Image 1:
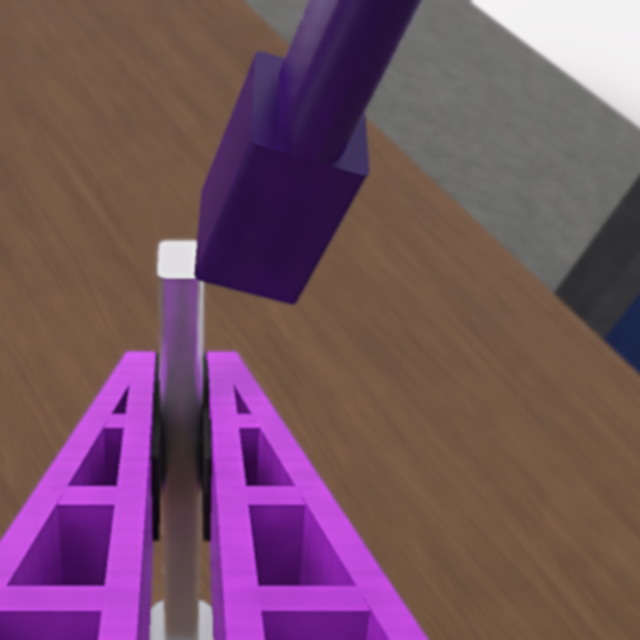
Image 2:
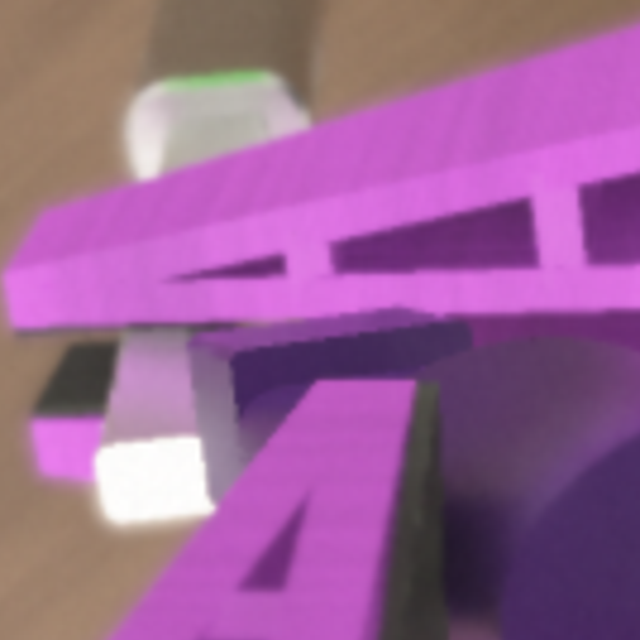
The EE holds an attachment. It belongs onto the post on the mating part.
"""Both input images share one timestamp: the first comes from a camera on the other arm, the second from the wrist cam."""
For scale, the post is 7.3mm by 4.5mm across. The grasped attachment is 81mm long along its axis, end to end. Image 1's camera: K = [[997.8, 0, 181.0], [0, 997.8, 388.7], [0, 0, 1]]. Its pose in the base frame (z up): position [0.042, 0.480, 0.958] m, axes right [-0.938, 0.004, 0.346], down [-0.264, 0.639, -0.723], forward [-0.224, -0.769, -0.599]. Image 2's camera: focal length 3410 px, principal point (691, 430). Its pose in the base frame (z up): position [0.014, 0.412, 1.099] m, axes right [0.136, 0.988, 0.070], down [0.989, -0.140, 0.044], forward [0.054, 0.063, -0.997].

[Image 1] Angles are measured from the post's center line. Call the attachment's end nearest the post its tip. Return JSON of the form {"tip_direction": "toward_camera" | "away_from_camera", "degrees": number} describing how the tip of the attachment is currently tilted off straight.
{"tip_direction": "away_from_camera", "degrees": 14}

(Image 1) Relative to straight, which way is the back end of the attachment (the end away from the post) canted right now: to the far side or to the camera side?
Camera side

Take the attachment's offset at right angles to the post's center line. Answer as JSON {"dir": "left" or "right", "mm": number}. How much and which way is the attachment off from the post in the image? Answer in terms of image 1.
{"dir": "right", "mm": 6}

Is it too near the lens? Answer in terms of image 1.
Yes

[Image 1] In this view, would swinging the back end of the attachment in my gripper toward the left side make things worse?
No

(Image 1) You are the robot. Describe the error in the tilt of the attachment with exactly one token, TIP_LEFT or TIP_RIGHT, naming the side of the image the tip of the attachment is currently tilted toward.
TIP_LEFT
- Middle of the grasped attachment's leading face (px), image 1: (246, 246)
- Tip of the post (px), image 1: (181, 258)
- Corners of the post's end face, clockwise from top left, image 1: (159, 240), (203, 240), (204, 278), (157, 277)
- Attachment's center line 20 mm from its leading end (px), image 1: (335, 56)
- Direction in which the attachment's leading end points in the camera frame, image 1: [-0.28, 0.59, 0.76]
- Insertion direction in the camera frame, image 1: [0.00, 0.79, 0.61]
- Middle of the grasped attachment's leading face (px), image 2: (308, 406)
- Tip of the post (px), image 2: (165, 478)
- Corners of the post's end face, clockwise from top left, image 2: (93, 448), (225, 433), (237, 508), (106, 523)
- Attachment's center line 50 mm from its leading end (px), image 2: (533, 500)
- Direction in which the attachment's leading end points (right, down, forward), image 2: [-0.28, -0.08, 0.96]
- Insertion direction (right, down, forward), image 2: [-0.08, -0.39, 0.92]
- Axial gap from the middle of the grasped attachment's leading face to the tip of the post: 6 mm
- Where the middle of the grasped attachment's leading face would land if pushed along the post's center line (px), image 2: (311, 361)
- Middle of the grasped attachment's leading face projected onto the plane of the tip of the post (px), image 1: (244, 307)
